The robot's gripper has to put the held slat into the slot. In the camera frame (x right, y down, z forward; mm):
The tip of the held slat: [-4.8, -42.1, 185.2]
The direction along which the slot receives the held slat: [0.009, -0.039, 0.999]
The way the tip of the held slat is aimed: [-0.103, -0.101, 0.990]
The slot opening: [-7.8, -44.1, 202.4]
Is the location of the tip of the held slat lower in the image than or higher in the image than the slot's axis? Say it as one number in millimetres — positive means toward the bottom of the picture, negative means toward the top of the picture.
1.3

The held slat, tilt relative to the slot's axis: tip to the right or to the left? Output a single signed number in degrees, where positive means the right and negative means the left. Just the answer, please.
-6.5

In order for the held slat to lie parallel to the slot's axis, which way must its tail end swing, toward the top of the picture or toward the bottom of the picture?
Up

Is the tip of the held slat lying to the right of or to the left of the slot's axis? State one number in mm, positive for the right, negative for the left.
3.2
